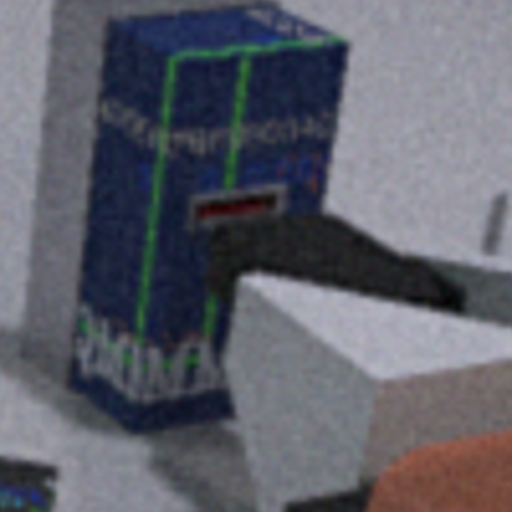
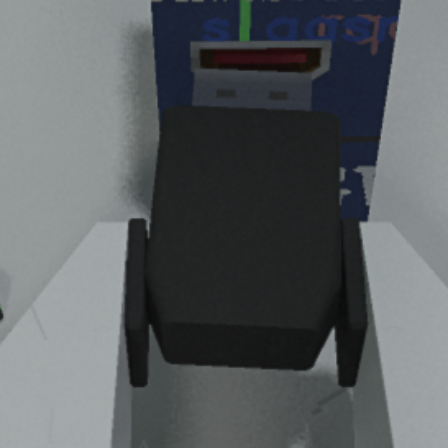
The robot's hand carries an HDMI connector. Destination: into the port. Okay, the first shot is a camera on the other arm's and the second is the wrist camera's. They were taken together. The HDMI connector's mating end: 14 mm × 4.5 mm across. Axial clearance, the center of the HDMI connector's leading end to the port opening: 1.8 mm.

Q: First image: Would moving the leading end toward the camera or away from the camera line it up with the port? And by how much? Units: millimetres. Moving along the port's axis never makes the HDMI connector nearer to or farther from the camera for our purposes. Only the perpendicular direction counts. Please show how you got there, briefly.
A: The first image: leading end at (235, 228), port at (235, 213)
The second image: leading end at (252, 82), port at (260, 63)
Let g be the gap along the axis, d the offset away from the first image's camera, and s the offset downward in the first image
s ≈ 1.7 mm
In the first image it looks 1.2 mm out along the axis: 0.66 g + 0.75 d = 1.2
In the second image it looks -1.0 mm across the axis (right is positive): 0.83 d - 0.56 s = -1.0
Solving: g = 1.9 mm, d = -0.1 mm
So: 0.1 mm away
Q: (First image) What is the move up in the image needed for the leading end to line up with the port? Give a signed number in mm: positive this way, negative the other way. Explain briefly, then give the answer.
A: Leading end at (235, 228), port at (235, 213)
Gap along the axis ≈ 1.8 mm
Pushed straight in, it lands at (228, 224)
Its miss has a component of 12.4 px down in the image
Scale that way ≈ 7.16 px/mm
Offset = 12.4 / 7.16 = 1.7 mm
So: 1.7
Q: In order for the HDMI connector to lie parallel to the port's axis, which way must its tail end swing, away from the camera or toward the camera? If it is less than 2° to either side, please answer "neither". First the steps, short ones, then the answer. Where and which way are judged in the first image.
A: If it were straight, the HDMI connector would be seen about 42° from end-on
It's seen about 38° from end-on
Its tail end leans 42 - 38 = 4° toward the camera, so its leading end points away from the camera
So: Away
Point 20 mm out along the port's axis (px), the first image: (317, 263)
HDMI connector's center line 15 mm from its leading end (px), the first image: (291, 265)
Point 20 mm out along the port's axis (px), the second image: (264, 190)
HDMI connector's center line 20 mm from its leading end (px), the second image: (246, 209)
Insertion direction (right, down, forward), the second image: [0.00, -0.83, 0.56]
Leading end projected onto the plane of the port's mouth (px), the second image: (252, 72)
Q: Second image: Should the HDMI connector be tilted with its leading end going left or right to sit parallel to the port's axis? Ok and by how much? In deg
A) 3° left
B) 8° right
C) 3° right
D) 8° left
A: A
